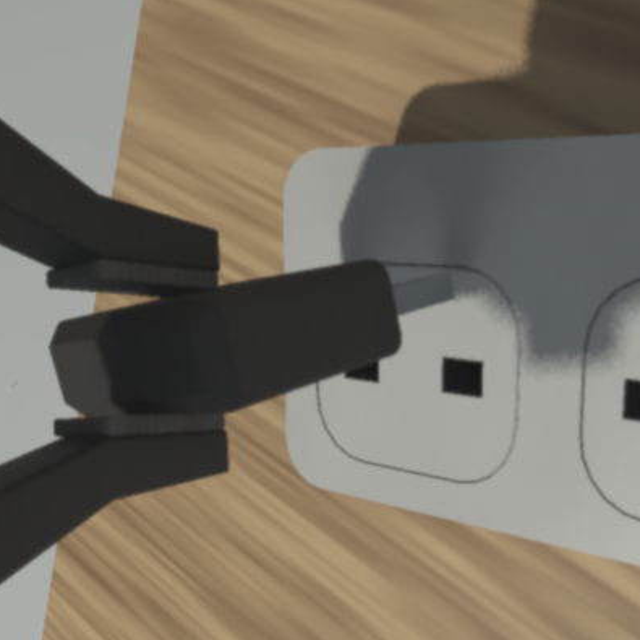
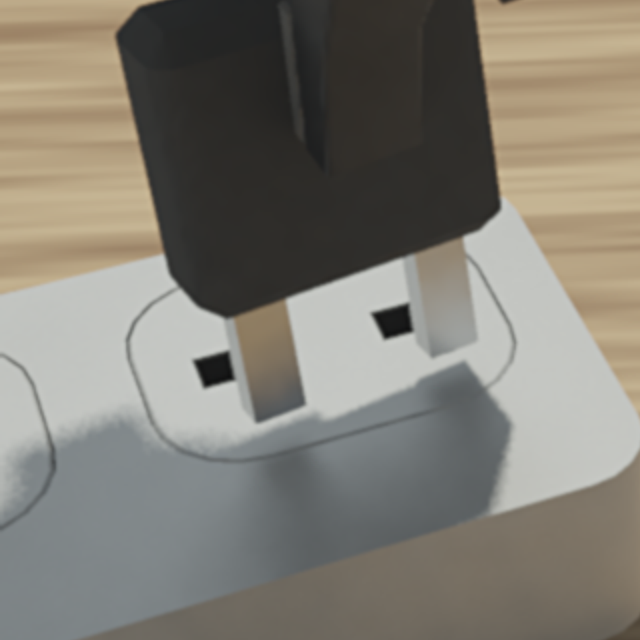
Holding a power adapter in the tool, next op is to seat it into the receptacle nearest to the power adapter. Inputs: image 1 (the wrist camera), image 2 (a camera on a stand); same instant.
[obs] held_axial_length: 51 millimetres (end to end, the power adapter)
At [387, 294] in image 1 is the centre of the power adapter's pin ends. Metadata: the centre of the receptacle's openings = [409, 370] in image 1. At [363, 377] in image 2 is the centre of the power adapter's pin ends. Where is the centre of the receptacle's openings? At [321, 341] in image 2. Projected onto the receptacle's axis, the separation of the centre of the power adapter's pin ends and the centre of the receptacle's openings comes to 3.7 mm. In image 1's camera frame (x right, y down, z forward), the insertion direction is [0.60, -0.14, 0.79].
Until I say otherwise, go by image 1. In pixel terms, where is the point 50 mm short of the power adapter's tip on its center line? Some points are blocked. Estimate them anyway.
[126, 367]
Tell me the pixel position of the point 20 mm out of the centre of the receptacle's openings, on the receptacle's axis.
[325, 383]
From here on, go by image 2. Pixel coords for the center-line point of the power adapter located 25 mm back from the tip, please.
[330, 191]
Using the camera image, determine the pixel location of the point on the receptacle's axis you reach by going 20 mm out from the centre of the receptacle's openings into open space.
[301, 210]
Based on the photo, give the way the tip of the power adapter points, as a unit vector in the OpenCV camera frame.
[0.04, 0.84, 0.54]
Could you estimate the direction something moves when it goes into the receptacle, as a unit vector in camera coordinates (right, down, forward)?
[-0.02, 0.76, 0.64]
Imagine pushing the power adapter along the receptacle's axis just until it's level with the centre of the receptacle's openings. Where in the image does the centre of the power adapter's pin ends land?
[366, 401]
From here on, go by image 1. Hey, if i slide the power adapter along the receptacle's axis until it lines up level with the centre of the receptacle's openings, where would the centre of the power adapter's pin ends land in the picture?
[401, 293]
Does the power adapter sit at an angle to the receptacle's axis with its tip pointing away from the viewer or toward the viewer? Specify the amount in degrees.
toward, 1.3°
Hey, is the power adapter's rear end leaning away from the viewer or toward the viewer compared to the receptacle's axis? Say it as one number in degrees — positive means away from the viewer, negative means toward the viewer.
1.3
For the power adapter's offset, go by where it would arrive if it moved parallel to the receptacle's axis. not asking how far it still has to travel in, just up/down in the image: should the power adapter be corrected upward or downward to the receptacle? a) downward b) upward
a
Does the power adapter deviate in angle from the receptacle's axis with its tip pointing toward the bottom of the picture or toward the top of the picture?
up
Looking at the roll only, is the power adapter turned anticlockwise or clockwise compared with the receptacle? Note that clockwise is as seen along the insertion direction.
anticlockwise
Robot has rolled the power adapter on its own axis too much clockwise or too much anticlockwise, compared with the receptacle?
anticlockwise
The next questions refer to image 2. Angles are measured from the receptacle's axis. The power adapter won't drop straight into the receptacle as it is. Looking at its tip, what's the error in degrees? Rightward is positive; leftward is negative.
+1.5°
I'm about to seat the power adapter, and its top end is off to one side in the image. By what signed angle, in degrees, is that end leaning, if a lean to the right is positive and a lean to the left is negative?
-1.5°
